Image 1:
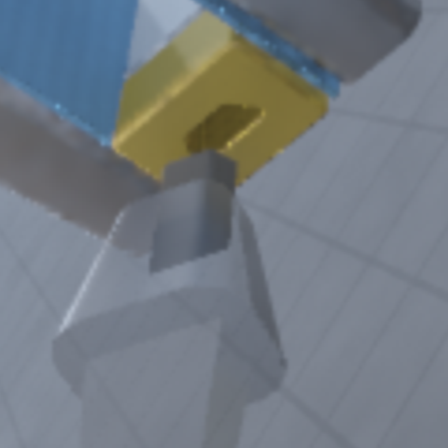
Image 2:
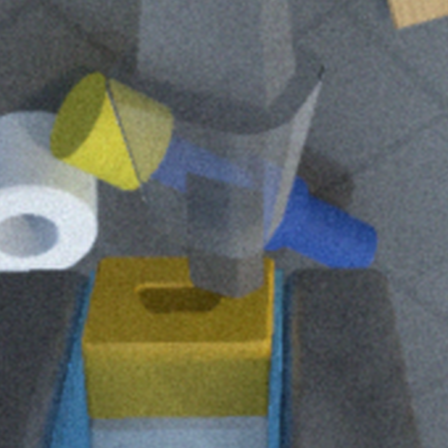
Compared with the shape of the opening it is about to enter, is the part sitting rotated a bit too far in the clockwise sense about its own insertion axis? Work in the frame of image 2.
Yes

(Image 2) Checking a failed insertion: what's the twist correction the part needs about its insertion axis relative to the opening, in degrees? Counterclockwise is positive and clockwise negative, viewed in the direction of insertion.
22°

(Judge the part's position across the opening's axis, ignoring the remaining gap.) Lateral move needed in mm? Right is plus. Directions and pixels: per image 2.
-3.4 mm

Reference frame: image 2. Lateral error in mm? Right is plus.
3.4 mm

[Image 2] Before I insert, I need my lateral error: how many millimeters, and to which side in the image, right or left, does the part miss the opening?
3.4 mm, right
